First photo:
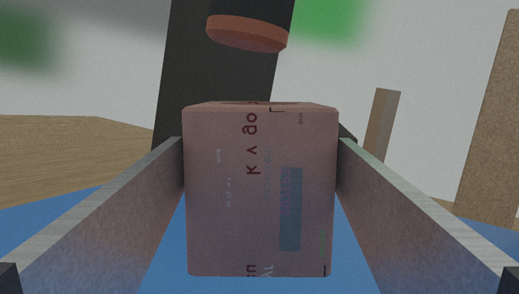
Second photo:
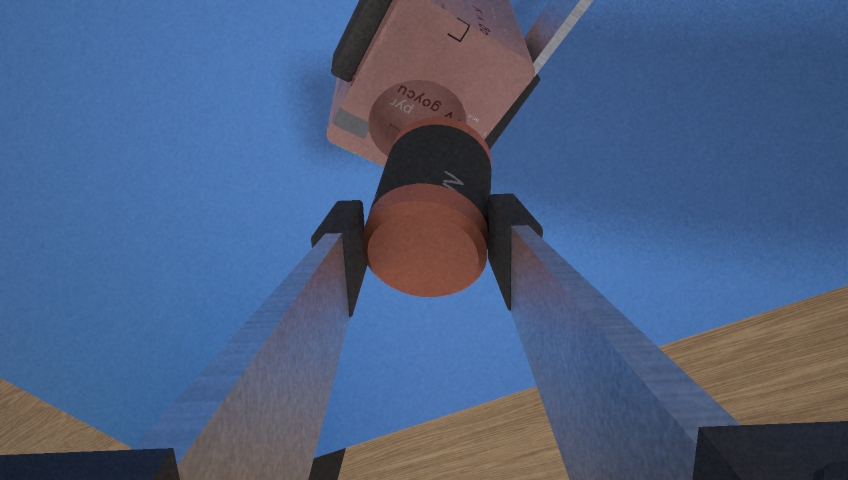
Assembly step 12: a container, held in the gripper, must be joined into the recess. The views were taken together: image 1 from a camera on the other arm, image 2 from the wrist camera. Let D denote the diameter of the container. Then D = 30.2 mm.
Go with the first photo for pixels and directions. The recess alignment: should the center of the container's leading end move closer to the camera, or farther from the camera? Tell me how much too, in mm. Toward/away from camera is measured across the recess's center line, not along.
Farther, 4.5 mm
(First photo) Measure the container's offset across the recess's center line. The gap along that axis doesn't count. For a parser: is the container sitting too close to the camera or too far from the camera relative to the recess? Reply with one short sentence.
It is too close to the camera.
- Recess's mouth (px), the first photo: (258, 103)
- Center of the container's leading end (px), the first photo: (245, 45)
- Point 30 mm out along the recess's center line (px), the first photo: (258, 24)
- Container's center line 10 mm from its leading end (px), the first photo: (250, 17)
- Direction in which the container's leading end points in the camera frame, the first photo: [-0.17, 0.97, 0.16]
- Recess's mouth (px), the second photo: (417, 125)
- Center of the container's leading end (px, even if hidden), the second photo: (440, 160)
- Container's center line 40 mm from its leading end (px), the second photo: (424, 247)
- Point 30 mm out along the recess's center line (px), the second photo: (419, 182)
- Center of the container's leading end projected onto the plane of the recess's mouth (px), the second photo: (437, 121)
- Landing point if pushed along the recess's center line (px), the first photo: (245, 103)
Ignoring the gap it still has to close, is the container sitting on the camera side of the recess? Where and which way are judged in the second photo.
Yes
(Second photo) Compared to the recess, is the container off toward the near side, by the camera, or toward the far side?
Toward the near side, 1.1 mm.
